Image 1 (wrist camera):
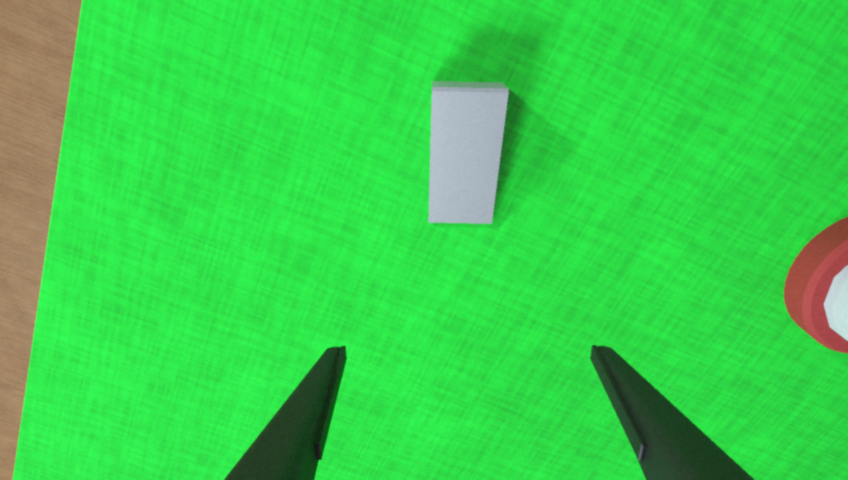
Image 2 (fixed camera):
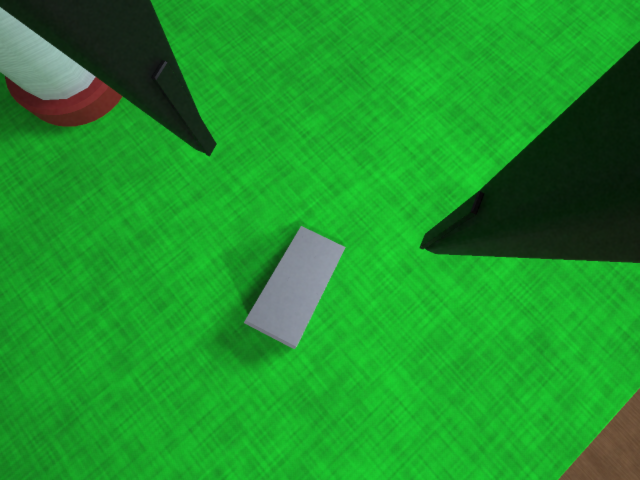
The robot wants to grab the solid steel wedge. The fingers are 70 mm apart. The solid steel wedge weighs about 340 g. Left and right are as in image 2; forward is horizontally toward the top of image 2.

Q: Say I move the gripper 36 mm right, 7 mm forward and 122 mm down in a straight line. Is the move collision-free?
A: Yes
